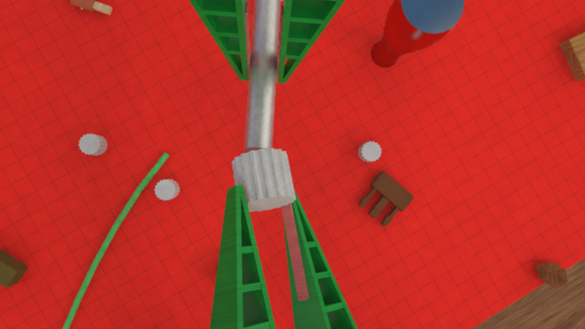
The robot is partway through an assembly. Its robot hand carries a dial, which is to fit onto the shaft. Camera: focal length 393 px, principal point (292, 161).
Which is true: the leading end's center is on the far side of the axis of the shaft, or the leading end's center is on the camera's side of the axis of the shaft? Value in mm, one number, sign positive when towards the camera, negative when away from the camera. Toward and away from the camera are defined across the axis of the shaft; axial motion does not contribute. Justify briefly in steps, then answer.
Leading end at (259, 158), shaft at (257, 150)
Gap along the axis ≈ 3.0 mm
Pushed straight on, it lands at (260, 149)
Its miss has a component of 1.4 px towards the camera
Scale that way ≈ 0.71 px/mm
Offset = 1.4 / 0.71 = 2.0 mm
=> +2.0
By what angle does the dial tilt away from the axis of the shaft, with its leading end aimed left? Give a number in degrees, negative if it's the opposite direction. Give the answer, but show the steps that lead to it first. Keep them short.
Leading end at (259, 158)
10 mm back along its center line: (264, 189)
If it were straight, that would be at (257, 190)
The difference has a component of 7.1 px right
At about 3.28 px/mm, that's 7.1 / 3.28 = 2.2 mm
Its back end leans asin(2.2 / 10) = 13° that way, so its leading end points left
=> +13
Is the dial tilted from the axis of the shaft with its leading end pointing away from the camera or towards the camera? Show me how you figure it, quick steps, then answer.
If it were straight, the dial would be seen about 78° from end-on
It's seen about 71° from end-on
Its back end leans 78 - 71 = 7° towards the camera, so its leading end points away from the camera
=> Away
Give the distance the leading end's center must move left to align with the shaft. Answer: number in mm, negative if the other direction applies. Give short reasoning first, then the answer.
Leading end at (259, 158), shaft at (257, 150)
Gap along the axis ≈ 3.0 mm
Pushed straight on, it lands at (260, 149)
Its miss has a component of 2.2 px right
Scale that way ≈ 3.17 px/mm
Offset = 2.2 / 3.17 = 0.7 mm
=> +0.7
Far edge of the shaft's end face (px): (257, 153)
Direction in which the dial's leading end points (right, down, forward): [-0.18, -0.93, 0.31]
